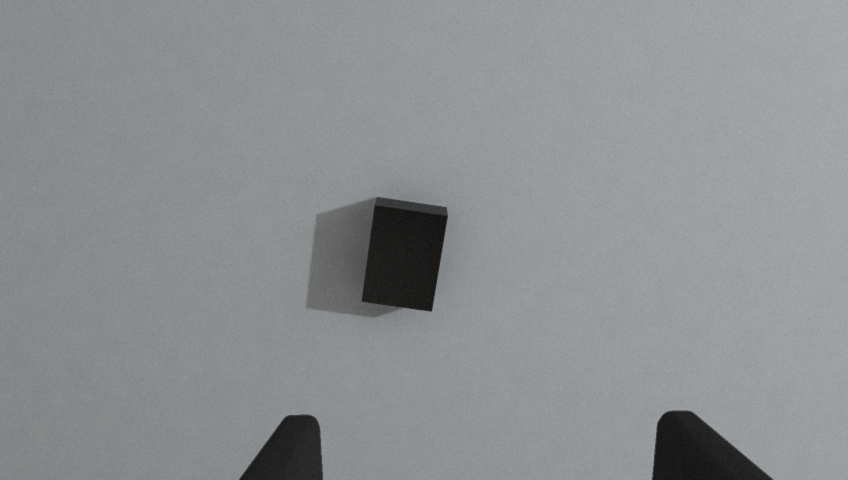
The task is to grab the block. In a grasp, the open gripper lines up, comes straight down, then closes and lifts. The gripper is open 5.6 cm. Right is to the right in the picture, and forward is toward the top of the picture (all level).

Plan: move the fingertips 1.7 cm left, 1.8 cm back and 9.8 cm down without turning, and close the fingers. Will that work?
No

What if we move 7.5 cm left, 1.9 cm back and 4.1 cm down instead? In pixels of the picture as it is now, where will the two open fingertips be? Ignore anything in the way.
(25, 428) and (267, 426)

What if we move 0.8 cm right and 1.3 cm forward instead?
(365, 390) and (707, 387)
